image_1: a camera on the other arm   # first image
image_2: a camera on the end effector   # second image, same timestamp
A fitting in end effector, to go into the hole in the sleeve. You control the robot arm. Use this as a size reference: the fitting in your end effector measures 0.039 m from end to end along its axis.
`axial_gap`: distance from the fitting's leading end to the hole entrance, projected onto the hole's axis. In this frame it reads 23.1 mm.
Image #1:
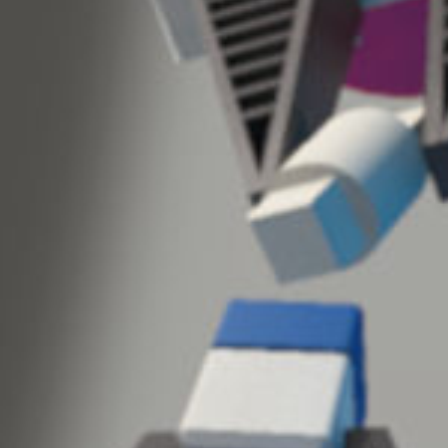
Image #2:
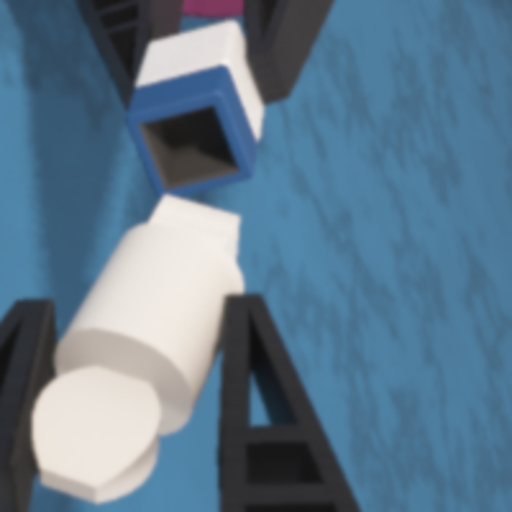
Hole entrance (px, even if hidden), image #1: (298, 357)
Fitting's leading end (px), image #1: (294, 244)
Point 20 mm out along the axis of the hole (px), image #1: (327, 260)
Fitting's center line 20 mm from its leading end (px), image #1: (358, 176)
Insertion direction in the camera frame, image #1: [-0.09, 0.38, -0.92]
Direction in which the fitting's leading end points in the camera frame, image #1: [-0.36, 0.32, -0.88]
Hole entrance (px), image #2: (189, 148)
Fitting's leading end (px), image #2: (200, 234)
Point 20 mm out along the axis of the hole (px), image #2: (170, 229)
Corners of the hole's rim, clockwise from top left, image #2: (142, 126), (211, 108), (235, 169), (167, 186)
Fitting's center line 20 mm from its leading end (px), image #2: (140, 348)
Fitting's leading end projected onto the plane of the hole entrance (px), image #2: (219, 139)
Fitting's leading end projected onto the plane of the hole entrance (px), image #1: (258, 353)
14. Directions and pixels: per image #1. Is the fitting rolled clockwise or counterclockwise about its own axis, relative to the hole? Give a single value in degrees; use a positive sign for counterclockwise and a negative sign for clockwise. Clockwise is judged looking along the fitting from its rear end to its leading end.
-24
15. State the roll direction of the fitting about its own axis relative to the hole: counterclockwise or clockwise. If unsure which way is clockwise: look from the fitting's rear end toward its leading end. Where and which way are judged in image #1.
Clockwise
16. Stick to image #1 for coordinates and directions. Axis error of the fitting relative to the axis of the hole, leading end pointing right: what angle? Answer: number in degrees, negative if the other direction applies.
-16
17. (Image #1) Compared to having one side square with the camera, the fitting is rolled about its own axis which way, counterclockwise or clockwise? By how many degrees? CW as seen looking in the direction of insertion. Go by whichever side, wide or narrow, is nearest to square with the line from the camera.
27° counterclockwise
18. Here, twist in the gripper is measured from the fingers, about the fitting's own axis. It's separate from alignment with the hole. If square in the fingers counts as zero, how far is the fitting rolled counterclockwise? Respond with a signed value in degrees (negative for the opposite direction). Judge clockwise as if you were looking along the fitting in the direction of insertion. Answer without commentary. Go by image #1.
-6
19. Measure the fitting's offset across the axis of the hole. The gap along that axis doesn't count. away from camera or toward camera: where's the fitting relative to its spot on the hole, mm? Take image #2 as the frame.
toward camera, 2.5 mm
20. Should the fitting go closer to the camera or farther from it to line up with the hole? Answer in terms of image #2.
Farther
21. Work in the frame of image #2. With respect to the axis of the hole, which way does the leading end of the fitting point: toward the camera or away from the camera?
Toward
